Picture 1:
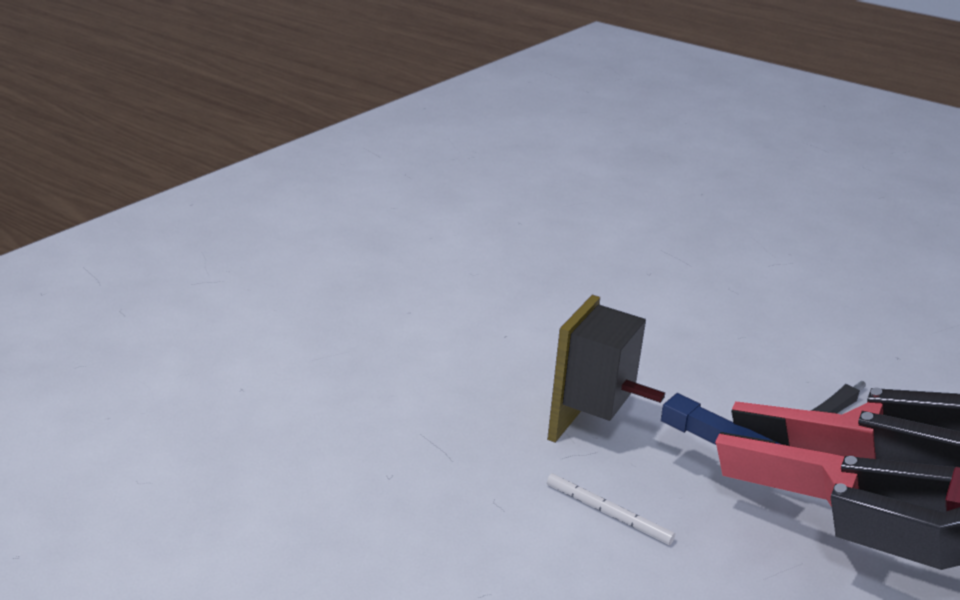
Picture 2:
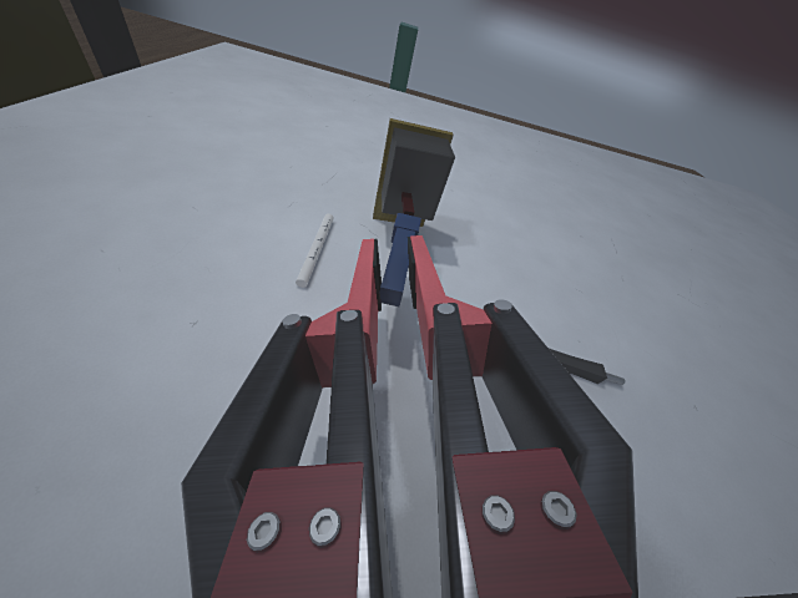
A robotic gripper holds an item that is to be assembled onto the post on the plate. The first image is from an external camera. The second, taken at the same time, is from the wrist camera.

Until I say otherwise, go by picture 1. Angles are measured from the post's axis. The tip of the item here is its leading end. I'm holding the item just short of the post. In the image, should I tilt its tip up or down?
Down
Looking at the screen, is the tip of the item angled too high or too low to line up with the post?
Too high
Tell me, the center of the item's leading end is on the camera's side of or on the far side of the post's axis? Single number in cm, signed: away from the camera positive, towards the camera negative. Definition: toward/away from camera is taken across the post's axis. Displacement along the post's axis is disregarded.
0.21
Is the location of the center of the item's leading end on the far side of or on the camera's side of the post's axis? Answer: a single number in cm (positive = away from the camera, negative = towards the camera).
0.21
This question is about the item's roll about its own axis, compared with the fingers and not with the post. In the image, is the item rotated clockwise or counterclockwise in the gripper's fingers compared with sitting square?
clockwise
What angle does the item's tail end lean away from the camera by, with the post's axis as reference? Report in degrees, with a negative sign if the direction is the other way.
-10
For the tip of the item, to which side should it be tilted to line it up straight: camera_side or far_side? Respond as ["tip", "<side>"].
["tip", "camera_side"]
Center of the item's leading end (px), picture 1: [668, 406]
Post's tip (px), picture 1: [663, 397]
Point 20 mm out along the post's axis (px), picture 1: [705, 412]
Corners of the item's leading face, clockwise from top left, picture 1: [662, 404], [677, 391], [674, 409], [659, 421]
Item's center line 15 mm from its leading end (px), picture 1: [697, 420]
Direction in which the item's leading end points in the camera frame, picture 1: [-0.75, -0.36, 0.55]
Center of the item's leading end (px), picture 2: [407, 223]
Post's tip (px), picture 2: [409, 214]
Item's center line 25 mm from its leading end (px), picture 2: [401, 251]
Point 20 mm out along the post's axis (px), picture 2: [412, 237]
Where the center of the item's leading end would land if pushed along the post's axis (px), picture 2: [407, 220]
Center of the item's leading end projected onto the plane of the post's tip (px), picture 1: [662, 404]
